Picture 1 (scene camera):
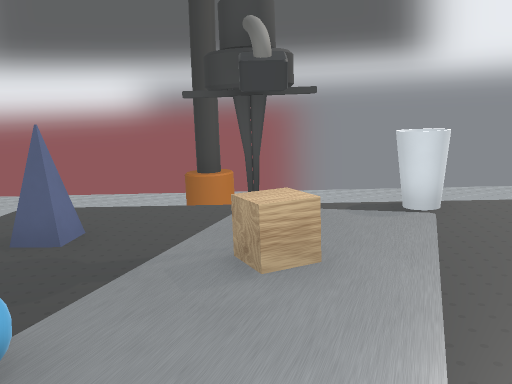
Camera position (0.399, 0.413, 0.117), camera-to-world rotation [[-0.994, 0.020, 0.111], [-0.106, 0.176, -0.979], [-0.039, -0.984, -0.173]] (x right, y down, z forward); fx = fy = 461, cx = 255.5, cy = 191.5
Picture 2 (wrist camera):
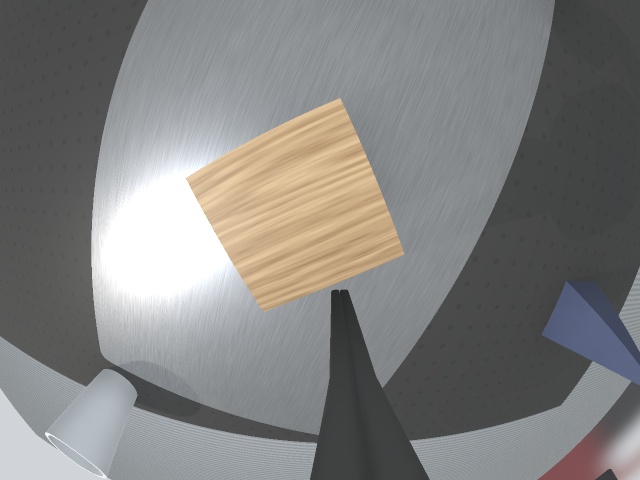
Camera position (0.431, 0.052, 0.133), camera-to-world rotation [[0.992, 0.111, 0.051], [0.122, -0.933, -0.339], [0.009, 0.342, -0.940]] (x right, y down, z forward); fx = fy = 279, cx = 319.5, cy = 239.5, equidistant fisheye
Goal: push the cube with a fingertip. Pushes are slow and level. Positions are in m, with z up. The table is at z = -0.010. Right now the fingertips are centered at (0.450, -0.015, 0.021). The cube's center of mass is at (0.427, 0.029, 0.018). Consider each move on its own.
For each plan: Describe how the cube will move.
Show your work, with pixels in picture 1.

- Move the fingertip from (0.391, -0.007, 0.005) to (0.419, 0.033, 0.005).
Center of mass: (275, 227)
Path: (317, 231) to (285, 243)
Looking along the push, its line passes 0.009 m left of the center of mass.
Pushing on the left turns it clockwise.
Answer: It slides, and turns clockwise by about 25° (seen from above).

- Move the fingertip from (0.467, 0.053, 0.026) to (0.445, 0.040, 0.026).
Center of mass: (275, 227)
Path: (224, 225) to (252, 221)
The line of the push goes through the center of mass.
That leaves almost no lever to turn it.
Answer: It slides along with almost no turn.

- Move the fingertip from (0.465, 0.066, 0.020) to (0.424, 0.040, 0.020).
Center of mass: (275, 227)
Path: (223, 237) to (277, 228)
Looking along the push, its line passes 0.012 m right of the center of mass.
Pushing on the right turns it counterclockwise.
Answer: It slides, and turns counterclockwise by about 20° (seen from above).

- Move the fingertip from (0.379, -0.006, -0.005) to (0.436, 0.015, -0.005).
Center of mass: (275, 227)
Path: (330, 241) to (267, 248)
Looking along the push, its line passes 0.016 m right of the center of mass.
Pushing on the right turns it counterclockwise.
Answer: It slides, and turns counterclockwise by about 35° (seen from above).

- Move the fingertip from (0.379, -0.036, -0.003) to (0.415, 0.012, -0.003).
Center of mass: (275, 227)
Path: (328, 231) to (290, 245)
Looking along the push, its line passes 0.001 m right of the center of mass.
That leaves almost no lever to turn it.
Answer: It slides along with almost no turn.

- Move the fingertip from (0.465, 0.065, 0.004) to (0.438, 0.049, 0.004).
Center of mass: (275, 227)
Path: (225, 256) to (261, 250)
Looking along the push, its line passes 0.011 m right of the center of mass.
Pushing on the right turns it counterclockwise.
Answer: It slides, and turns counterclockwise by about 10° (seen from above).
